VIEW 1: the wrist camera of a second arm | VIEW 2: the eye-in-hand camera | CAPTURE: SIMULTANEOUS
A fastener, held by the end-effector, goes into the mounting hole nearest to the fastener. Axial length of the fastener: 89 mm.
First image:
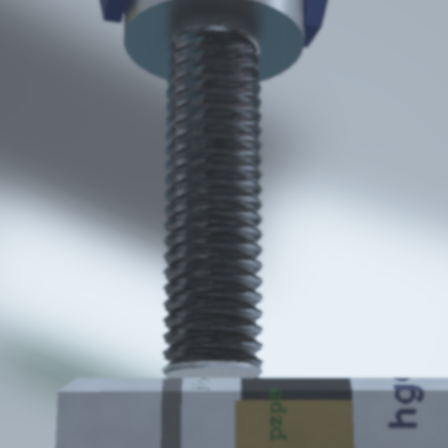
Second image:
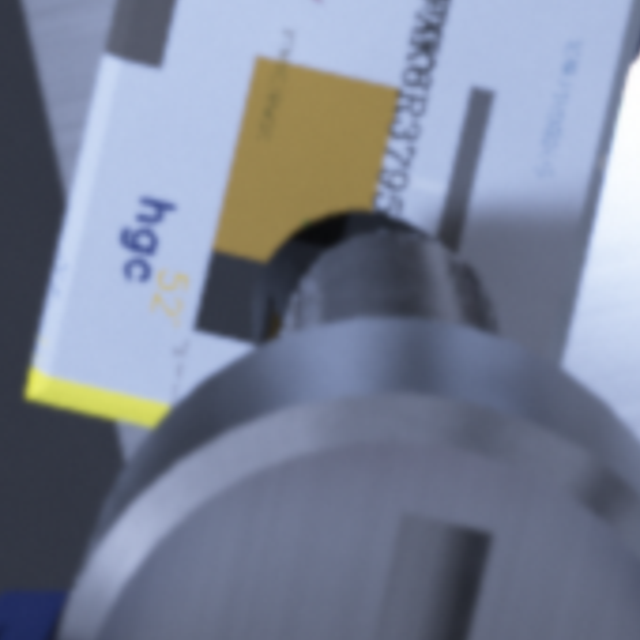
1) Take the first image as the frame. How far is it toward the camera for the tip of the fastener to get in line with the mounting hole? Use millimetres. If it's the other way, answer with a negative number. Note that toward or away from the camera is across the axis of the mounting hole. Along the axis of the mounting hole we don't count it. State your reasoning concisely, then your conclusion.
The first image: tip at (212, 375), mounting hole at (227, 427)
The second image: tip at (390, 334), mounting hole at (359, 316)
Let g be the gap along the axis, d the offset away from the first image's camera, and s the offset to the right in the first image
s ≈ -2.8 mm
In the first image it looks 9.8 mm out along the axis: 1.0 g - 0.1 d = 9.8
In the second image it looks 1.5 mm out along the axis: 0.24 g + 0.96 d - 0.16 s = 1.5
Solving: g = 9.7 mm, d = -1.3 mm
Answer: -1.3
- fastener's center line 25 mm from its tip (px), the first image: (213, 250)
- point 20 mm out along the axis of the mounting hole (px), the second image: (356, 372)
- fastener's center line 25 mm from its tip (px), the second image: (390, 413)
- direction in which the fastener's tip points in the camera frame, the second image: [0.02, -0.04, 1.00]
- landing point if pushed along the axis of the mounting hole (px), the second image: (390, 309)
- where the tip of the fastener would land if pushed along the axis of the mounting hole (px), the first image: (212, 426)

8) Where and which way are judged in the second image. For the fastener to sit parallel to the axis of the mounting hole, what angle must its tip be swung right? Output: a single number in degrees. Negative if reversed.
0
